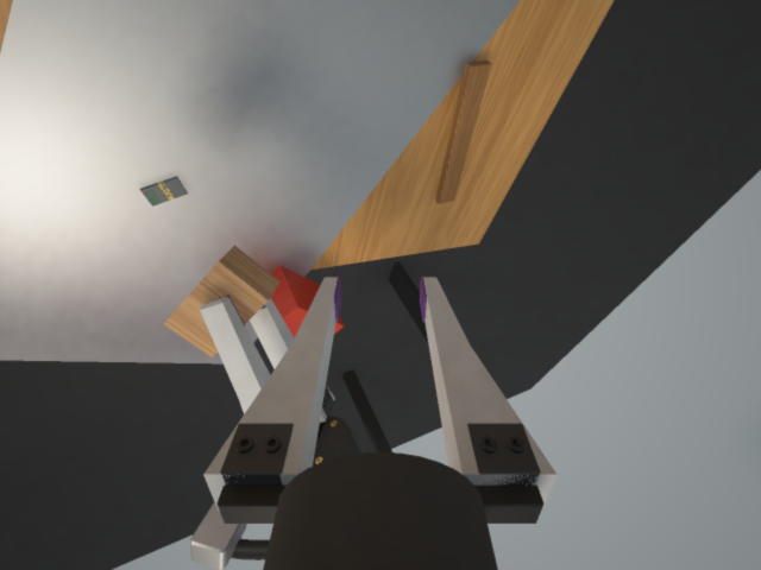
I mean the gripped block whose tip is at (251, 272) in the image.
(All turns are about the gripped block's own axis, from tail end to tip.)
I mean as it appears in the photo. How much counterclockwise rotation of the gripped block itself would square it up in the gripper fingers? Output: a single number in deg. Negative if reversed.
-10
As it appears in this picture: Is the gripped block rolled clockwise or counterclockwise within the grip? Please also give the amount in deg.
counterclockwise, 10°
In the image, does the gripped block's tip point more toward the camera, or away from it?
toward
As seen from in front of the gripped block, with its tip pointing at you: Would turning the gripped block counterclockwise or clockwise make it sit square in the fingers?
clockwise
